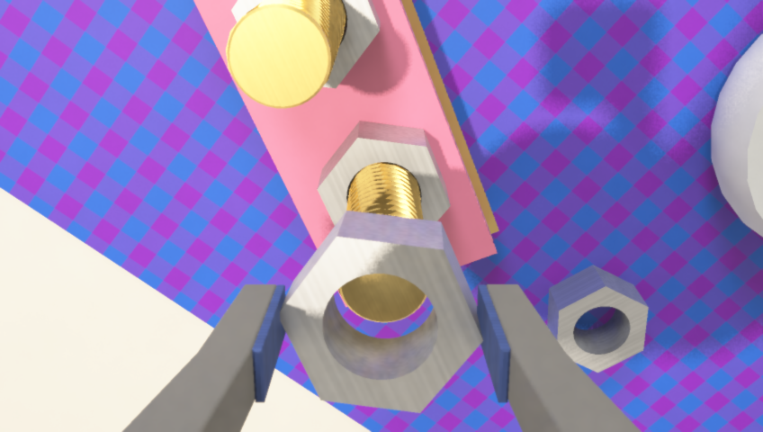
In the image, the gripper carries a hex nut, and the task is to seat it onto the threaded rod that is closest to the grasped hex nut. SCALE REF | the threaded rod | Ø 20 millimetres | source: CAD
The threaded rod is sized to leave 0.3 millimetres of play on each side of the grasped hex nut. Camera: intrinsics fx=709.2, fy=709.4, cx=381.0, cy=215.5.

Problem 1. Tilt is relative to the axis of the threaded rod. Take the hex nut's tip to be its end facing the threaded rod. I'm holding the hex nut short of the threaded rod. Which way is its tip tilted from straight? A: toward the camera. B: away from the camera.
B
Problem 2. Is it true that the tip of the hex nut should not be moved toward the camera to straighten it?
No
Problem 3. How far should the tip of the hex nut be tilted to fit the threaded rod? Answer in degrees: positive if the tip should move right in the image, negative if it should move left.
-3°
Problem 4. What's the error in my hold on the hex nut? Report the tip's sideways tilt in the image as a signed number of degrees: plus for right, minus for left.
3°
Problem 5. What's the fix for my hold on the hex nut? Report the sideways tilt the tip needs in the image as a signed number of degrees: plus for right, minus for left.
-3°
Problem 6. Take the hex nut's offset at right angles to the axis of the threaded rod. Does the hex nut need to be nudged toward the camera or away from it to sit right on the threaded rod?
Away from it
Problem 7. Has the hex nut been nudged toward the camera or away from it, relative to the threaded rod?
Toward it
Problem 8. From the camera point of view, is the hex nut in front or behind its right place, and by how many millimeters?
In front, 2.0 mm
